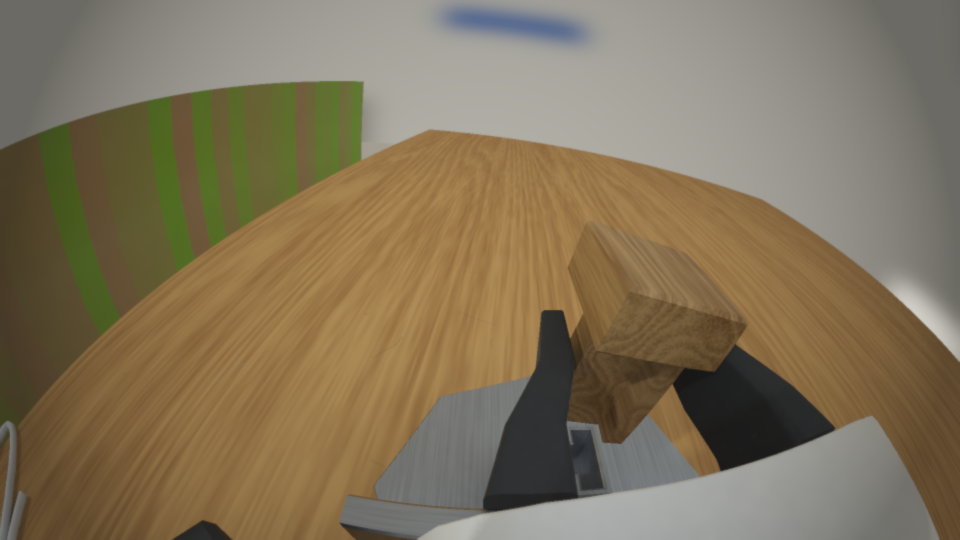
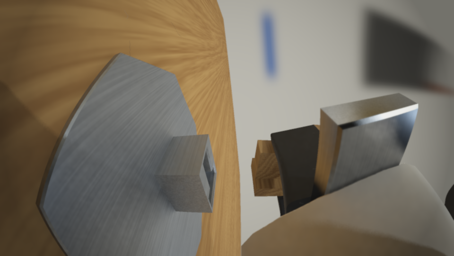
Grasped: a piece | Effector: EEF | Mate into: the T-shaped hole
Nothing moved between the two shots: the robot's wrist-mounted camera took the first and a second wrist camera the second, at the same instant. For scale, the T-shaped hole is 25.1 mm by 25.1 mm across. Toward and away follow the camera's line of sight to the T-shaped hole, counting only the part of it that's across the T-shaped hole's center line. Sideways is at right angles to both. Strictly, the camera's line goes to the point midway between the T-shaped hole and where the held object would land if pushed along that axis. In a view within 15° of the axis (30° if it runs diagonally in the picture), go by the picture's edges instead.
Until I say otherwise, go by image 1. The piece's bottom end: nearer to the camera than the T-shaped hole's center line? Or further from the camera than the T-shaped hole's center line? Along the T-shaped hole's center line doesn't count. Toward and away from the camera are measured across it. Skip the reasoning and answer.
Further

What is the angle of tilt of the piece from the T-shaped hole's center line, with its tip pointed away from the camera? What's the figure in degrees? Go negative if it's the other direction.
-5

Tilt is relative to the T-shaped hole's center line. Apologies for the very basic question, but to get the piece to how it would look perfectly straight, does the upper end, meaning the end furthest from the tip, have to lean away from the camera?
No

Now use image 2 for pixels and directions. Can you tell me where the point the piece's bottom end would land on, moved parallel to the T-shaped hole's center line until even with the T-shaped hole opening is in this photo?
[210, 167]

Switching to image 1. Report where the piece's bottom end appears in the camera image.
[579, 408]

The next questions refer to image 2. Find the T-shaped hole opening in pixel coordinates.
[210, 173]

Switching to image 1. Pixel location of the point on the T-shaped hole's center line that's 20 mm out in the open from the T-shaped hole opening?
[582, 424]

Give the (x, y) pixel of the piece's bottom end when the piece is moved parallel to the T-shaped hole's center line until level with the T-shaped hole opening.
[558, 450]

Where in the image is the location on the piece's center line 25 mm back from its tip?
[619, 348]

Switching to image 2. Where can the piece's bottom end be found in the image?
[255, 164]

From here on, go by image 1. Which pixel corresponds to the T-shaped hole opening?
[564, 457]

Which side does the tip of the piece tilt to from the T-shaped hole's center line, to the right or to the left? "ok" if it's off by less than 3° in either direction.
Left

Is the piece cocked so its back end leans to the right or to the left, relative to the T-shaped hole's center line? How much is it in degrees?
Right, 7°
